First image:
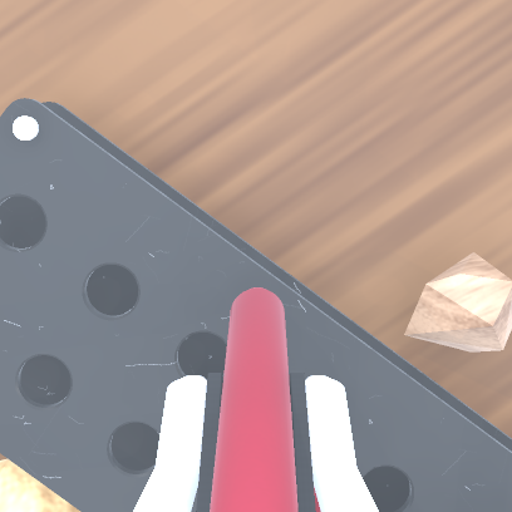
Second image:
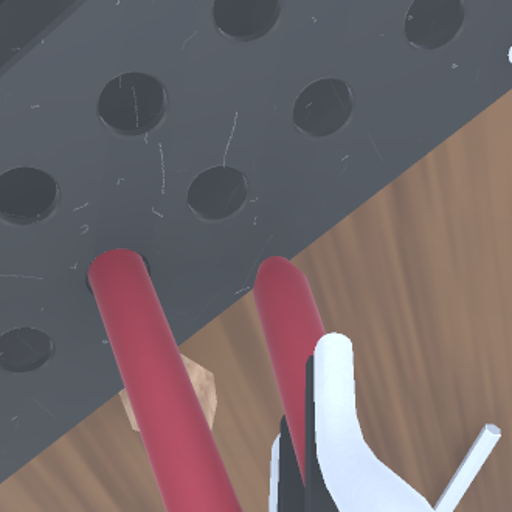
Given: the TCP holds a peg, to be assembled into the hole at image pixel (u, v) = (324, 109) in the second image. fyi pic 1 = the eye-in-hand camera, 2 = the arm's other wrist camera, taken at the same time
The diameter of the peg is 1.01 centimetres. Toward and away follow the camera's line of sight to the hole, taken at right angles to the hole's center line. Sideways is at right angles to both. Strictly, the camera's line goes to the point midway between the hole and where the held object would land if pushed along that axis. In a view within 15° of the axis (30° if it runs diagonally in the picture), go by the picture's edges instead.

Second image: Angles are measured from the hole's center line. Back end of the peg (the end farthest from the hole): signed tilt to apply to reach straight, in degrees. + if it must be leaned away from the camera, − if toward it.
7°
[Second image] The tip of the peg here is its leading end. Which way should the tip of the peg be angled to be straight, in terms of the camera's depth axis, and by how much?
Toward the camera, 7°
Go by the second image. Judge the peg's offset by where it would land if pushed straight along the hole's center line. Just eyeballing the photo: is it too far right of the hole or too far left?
It's too far left.
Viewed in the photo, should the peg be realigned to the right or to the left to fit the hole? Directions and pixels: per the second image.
Right
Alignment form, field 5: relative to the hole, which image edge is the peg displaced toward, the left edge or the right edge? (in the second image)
Left edge
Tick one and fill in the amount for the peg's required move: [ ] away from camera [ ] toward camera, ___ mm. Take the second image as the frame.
Toward camera, 19.7 mm
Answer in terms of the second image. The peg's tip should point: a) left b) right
a
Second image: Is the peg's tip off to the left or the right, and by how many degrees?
The right, 6°
